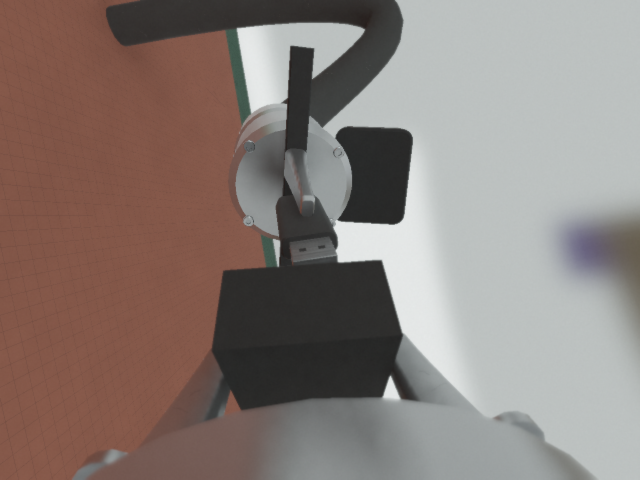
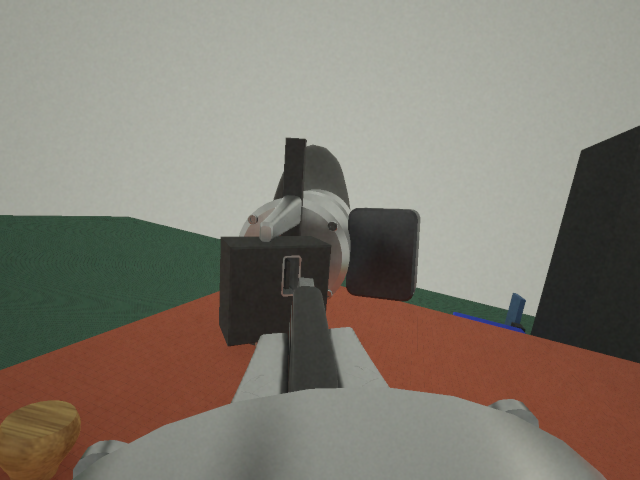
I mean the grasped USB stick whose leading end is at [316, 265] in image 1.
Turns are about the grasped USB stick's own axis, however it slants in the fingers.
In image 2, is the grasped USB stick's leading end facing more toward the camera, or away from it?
away

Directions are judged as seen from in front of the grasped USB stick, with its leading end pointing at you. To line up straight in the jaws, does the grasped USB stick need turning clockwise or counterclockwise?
clockwise

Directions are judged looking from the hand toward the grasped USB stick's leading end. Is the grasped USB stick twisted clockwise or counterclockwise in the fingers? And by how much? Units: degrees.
clockwise, 10 deg

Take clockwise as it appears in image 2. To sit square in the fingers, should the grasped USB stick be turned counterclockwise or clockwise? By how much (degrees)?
counterclockwise, 10 deg

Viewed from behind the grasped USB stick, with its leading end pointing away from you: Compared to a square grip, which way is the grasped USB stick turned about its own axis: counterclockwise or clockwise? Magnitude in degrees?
clockwise, 10 deg

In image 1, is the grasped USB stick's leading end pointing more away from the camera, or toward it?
toward
